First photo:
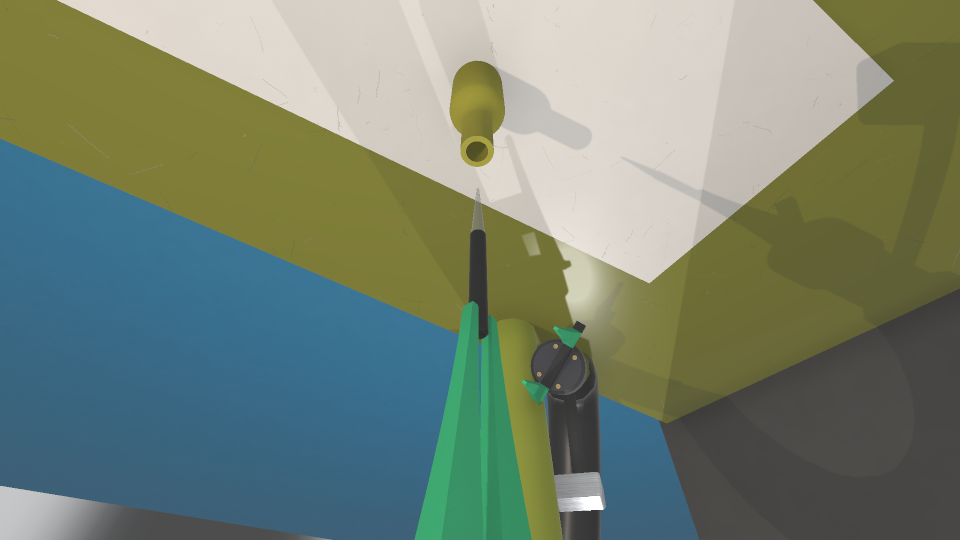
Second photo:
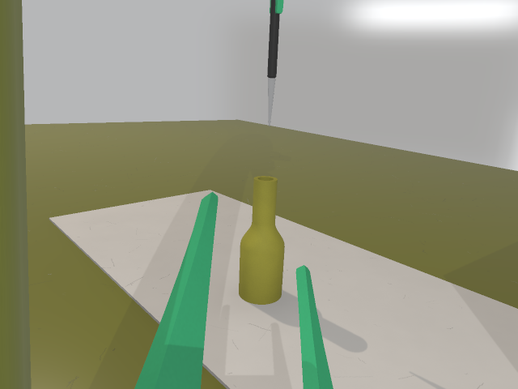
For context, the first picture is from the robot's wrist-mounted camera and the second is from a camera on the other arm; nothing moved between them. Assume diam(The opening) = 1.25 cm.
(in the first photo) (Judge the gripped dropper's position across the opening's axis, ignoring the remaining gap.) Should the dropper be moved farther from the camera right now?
Yes

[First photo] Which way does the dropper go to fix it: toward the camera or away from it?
Away from the camera, 1.3 mm.

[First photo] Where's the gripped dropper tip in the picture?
(477, 189)

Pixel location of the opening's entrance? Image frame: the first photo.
(477, 151)

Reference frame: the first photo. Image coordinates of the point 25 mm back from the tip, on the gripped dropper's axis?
(477, 219)

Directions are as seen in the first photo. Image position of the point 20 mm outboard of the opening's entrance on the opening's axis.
(477, 169)

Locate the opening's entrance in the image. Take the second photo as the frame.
(265, 178)

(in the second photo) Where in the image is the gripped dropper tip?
(269, 126)

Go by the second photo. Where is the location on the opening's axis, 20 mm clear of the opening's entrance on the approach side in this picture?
(266, 153)

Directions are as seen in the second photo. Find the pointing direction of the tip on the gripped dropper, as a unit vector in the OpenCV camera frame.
[-0.05, 0.96, 0.28]

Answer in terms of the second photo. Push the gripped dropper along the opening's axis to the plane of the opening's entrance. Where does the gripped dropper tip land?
(266, 178)

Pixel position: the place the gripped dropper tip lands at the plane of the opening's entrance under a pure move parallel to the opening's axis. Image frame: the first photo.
(477, 149)
